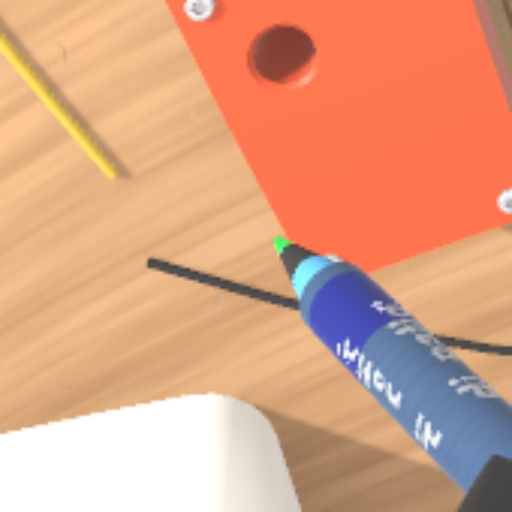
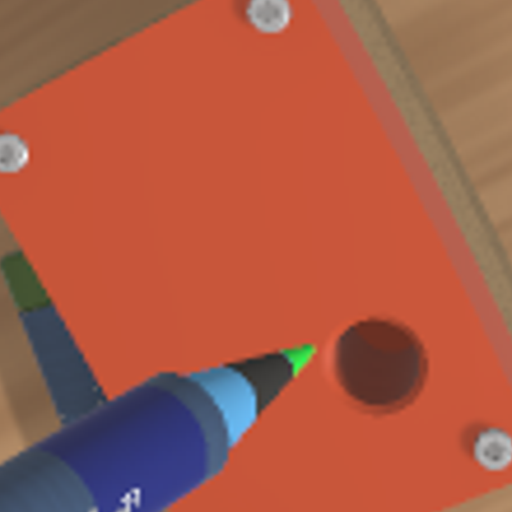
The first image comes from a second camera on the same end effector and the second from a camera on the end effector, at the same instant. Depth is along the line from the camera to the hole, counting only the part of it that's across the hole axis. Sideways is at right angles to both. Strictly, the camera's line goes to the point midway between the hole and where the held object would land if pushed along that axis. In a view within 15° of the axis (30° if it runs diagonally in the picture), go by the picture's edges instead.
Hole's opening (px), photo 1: (283, 57)
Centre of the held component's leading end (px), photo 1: (276, 239)
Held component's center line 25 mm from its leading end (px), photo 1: (342, 305)
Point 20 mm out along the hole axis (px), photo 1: (271, 105)
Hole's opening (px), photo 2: (375, 364)
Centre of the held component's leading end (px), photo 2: (310, 349)
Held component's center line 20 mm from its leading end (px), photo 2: (196, 418)
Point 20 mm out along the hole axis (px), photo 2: (363, 405)
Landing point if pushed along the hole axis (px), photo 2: (346, 273)
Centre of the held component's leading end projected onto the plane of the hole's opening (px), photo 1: (298, 116)
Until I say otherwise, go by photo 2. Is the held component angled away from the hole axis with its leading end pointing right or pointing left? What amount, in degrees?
25.5° right
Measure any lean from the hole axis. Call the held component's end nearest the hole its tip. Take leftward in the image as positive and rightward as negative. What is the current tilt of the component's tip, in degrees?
-25.5°
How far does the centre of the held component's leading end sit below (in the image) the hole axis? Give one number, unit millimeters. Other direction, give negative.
-11.7
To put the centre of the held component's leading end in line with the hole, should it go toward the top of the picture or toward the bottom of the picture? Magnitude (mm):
11.7 mm down
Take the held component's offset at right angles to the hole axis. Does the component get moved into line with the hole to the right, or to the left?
right
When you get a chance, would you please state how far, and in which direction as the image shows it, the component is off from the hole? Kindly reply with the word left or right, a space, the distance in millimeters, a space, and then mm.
left 5.1 mm
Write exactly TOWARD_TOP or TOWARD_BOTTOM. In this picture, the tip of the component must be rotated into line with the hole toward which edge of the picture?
TOWARD_BOTTOM
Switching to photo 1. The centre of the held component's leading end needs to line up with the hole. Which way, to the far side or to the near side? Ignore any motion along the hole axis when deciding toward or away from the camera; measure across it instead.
Near side
